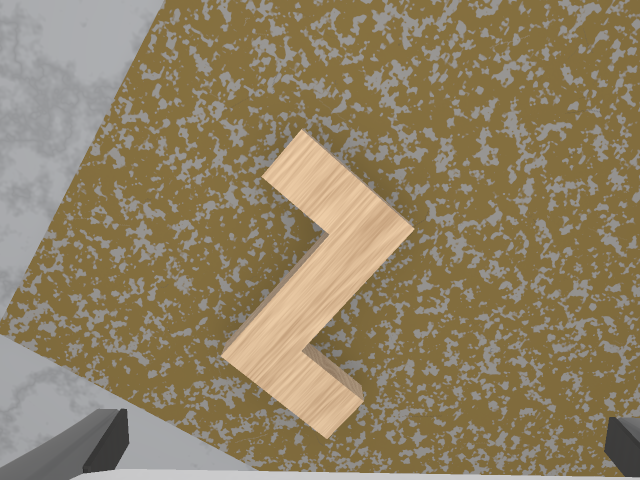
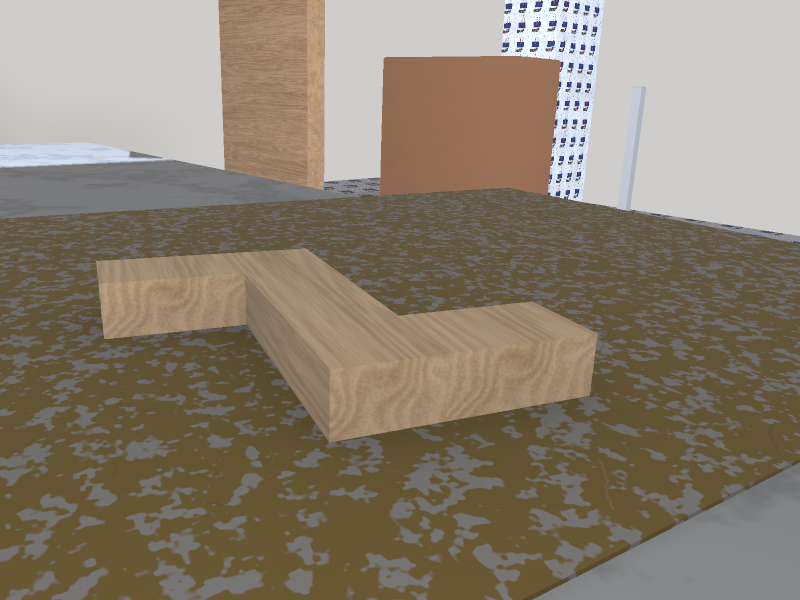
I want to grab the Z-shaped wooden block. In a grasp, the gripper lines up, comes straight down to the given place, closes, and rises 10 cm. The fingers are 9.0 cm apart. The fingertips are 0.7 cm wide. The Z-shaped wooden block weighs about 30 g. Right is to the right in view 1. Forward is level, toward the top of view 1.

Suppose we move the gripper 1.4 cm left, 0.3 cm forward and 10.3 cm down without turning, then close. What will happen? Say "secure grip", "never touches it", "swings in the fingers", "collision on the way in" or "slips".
never touches it

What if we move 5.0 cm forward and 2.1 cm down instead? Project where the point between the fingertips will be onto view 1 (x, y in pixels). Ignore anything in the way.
[364, 151]

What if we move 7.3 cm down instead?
[348, 301]
